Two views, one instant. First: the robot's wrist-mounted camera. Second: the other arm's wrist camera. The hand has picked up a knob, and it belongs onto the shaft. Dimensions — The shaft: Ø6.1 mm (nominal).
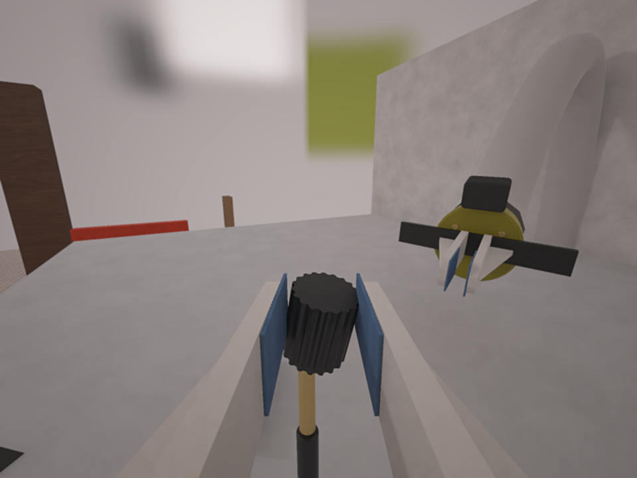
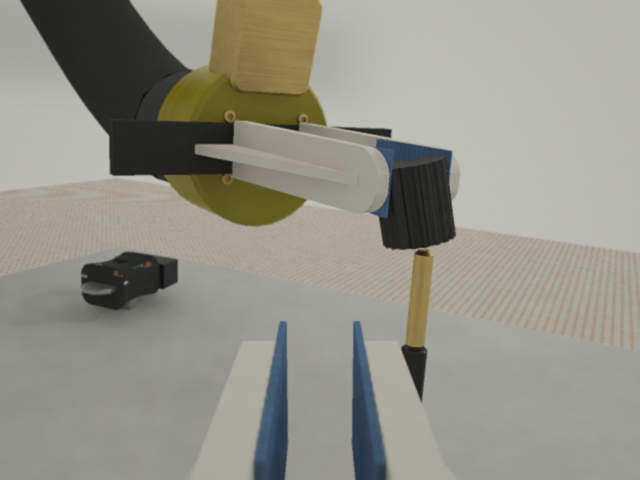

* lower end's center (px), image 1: [313, 348]
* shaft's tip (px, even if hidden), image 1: [306, 356]
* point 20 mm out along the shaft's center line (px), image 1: [305, 303]
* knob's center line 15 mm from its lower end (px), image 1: [321, 312]
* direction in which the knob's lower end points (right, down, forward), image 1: [-0.18, 0.91, 0.37]
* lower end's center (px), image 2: [419, 240]
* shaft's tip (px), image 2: [424, 249]
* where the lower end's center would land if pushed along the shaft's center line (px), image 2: [418, 250]
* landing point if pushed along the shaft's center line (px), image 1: [313, 356]
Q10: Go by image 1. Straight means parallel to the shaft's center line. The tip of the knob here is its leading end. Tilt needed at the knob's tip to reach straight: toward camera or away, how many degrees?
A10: Toward, 9°
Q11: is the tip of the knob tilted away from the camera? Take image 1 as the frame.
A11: yes
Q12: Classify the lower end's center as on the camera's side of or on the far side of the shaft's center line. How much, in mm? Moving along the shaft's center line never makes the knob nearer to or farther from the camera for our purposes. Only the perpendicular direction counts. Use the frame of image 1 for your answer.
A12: 0.2 mm to the camera's side
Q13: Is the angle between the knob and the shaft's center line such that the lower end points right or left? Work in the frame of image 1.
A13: left
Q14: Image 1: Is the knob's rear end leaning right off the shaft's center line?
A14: yes
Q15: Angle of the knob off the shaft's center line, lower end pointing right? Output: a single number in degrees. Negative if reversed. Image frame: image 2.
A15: 13
